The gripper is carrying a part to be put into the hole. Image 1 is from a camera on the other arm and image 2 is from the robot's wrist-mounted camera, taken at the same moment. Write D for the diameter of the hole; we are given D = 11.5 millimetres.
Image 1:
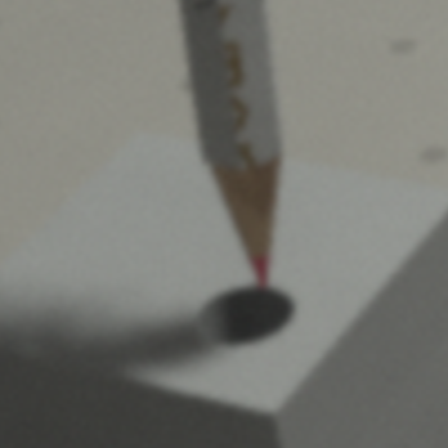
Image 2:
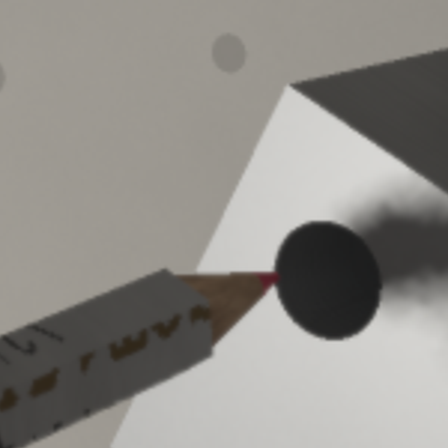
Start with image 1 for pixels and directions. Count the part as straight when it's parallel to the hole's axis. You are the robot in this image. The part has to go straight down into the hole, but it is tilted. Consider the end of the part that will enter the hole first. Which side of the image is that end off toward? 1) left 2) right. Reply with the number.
1
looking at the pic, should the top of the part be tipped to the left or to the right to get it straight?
left
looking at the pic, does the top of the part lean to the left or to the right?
right
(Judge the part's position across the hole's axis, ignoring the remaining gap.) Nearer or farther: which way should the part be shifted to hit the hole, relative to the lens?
Farther
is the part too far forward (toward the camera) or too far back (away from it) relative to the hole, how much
too far forward, 1.3 mm
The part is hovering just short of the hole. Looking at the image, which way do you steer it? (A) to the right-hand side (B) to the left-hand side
B
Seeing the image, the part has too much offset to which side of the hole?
The right
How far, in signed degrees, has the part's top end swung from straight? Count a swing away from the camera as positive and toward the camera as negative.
+4°
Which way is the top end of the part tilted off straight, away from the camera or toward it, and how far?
Away from the camera, 4 degrees
